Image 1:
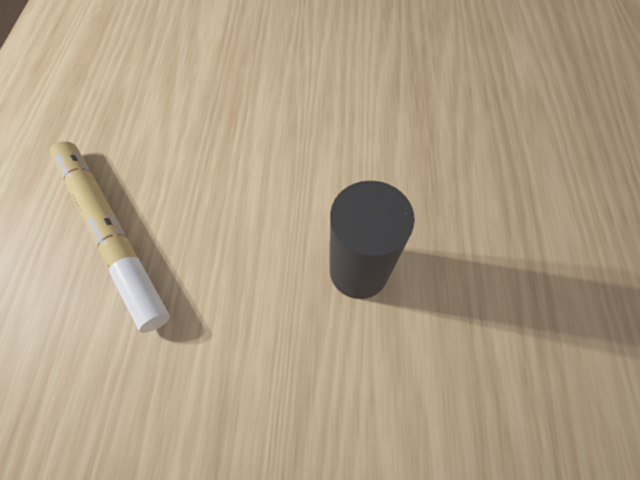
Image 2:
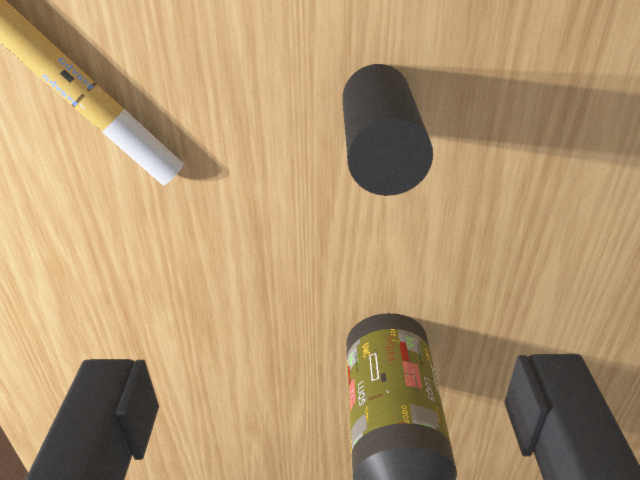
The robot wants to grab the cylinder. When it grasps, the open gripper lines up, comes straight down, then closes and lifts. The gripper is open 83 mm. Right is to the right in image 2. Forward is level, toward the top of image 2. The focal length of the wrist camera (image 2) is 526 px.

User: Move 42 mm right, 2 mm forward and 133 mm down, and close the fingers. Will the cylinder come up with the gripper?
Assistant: Yes

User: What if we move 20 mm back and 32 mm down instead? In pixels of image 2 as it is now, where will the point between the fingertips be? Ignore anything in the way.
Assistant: (328, 339)

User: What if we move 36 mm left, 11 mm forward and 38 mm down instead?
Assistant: (200, 248)

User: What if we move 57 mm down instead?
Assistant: (328, 239)

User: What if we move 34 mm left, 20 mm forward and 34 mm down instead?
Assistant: (200, 226)
